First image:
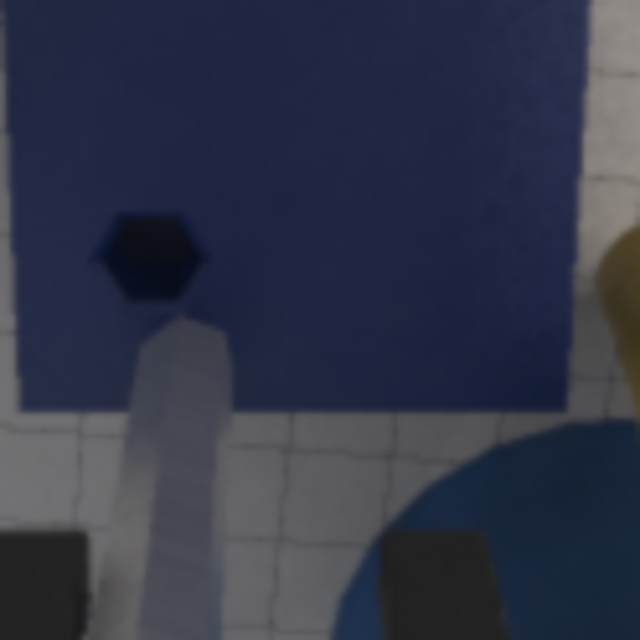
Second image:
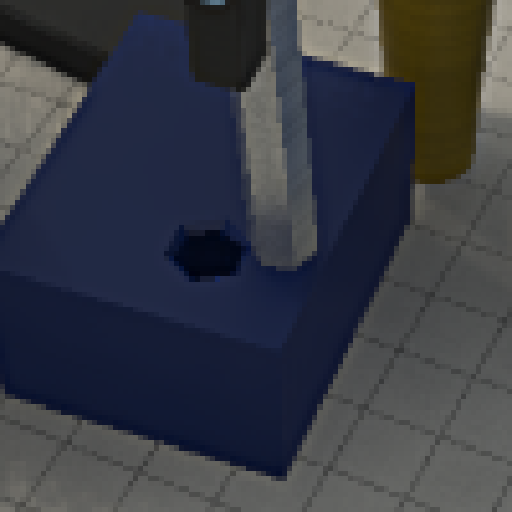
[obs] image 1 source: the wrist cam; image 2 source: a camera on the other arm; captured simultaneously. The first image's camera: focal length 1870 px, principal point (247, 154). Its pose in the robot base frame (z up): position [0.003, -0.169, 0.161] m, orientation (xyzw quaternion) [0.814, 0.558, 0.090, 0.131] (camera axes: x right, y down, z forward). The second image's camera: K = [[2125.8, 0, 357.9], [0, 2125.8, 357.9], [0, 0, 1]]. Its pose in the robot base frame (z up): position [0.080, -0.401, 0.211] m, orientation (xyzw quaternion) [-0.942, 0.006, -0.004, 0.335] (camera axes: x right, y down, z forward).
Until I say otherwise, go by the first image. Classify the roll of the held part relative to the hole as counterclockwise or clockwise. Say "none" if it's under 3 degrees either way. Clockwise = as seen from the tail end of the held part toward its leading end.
clockwise

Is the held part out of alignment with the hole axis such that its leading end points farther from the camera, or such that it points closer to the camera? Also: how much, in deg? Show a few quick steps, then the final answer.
If it were straight, the held part would be seen about 25° from end-on
It's seen about 22° from end-on
Its tail end leans 25 - 22 = 3° closer to the camera, so its leading end points farther from the camera
Final answer: 3 degrees farther

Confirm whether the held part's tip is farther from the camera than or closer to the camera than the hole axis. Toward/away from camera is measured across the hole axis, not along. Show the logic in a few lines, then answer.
The first image: leading end at (187, 359), hole at (151, 263)
The second image: leading end at (284, 248), hole at (208, 249)
Let g be the gap along the axis, d the offset away from the first image's camera, and s the offset to the right in the first image
s ≈ 4.4 mm
In the first image it looks 8.9 mm out along the axis: 0.37 g + 0.93 d - 0.03 s = 8.9
In the second image it looks -0.6 mm out along the axis: 0.67 g - 0.39 d + 0.63 s = -0.6
Solving: g = 0.5 mm, d = 9.5 mm
Final answer: farther
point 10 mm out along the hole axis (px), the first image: (146, 303)
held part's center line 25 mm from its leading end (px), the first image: (175, 468)
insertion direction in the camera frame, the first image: [0.00, -0.31, 0.95]
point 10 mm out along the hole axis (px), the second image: (205, 199)
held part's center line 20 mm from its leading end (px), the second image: (273, 145)
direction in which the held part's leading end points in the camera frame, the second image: [0.04, 0.64, 0.77]
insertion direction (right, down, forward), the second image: [0.00, 0.63, 0.78]
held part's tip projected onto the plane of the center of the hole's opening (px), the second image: (284, 250)
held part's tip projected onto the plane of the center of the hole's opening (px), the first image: (187, 357)

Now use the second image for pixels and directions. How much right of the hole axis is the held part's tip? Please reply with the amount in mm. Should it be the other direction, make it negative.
+10.5

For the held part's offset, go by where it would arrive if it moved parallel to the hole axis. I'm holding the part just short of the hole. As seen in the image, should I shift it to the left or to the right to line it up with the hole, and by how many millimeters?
To the left, 10.5 mm
